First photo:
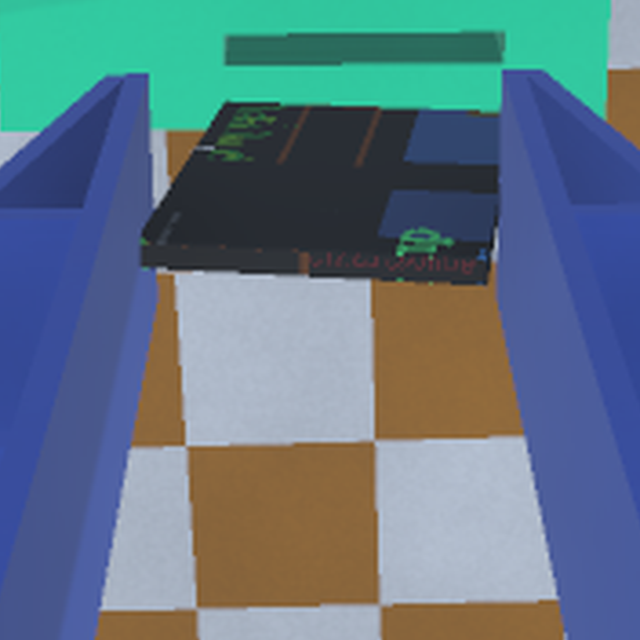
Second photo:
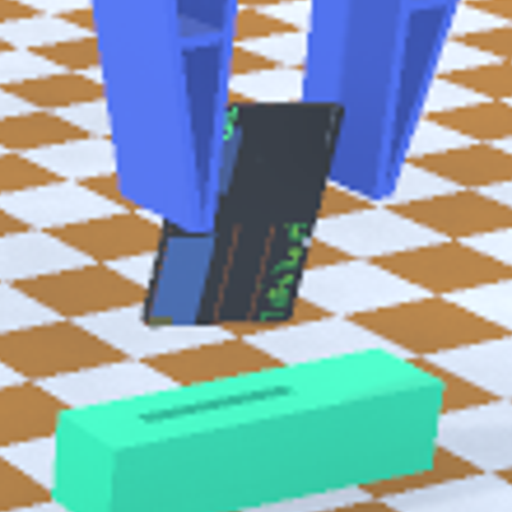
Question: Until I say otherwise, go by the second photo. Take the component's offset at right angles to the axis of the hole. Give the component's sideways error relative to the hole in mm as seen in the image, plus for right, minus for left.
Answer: -1.4 mm
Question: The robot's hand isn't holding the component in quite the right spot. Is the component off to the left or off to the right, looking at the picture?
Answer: It's off to the left.
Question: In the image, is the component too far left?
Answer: Yes
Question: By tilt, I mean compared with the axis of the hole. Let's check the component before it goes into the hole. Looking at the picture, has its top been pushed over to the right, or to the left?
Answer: Right
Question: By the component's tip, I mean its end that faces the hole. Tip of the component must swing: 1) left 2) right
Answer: 2
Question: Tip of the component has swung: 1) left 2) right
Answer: 1
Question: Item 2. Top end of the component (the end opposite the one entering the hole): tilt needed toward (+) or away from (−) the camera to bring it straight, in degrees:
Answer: 4°
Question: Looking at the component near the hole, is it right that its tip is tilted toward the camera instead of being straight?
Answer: Yes
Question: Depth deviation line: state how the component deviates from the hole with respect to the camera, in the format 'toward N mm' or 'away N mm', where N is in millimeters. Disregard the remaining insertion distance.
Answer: away 1.9 mm
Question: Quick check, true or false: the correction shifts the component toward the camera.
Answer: True
